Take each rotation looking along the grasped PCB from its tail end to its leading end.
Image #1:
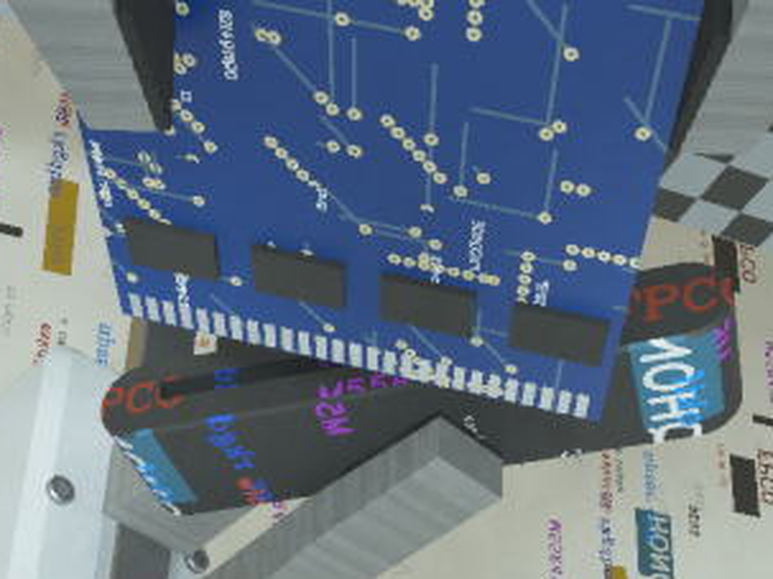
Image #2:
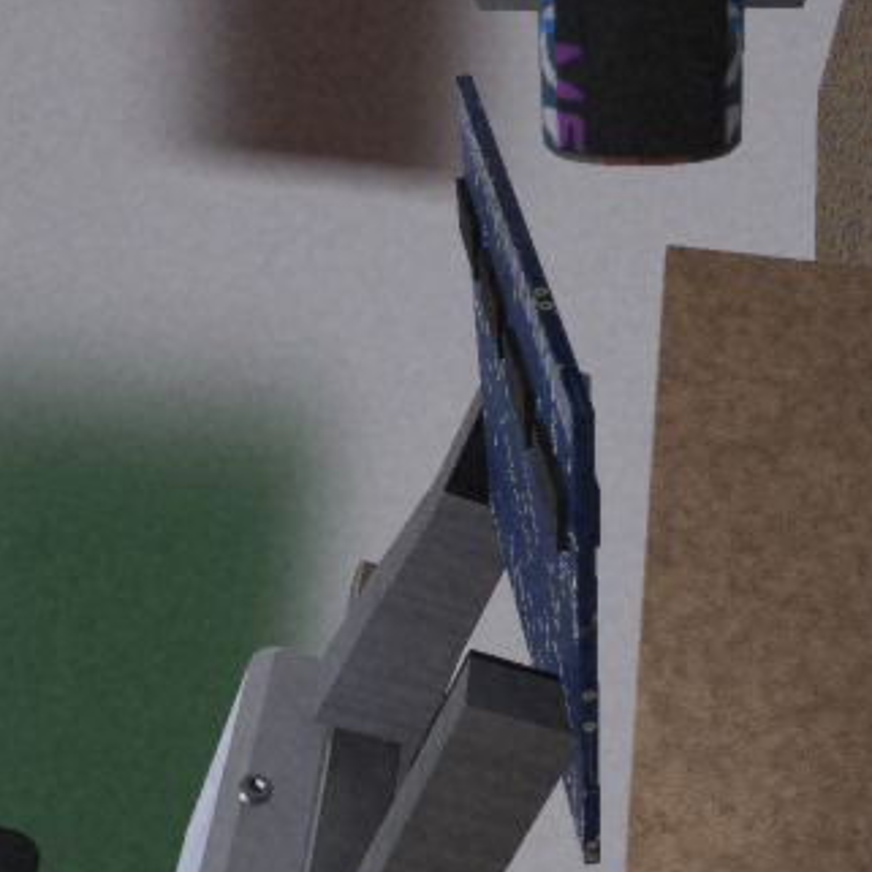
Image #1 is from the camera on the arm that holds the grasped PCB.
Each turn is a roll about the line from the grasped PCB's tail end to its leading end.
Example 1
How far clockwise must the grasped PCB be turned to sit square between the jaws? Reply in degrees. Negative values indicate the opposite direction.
-13

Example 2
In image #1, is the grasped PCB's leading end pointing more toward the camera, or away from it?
away

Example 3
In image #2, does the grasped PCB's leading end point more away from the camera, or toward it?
toward

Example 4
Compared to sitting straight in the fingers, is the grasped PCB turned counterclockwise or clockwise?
clockwise
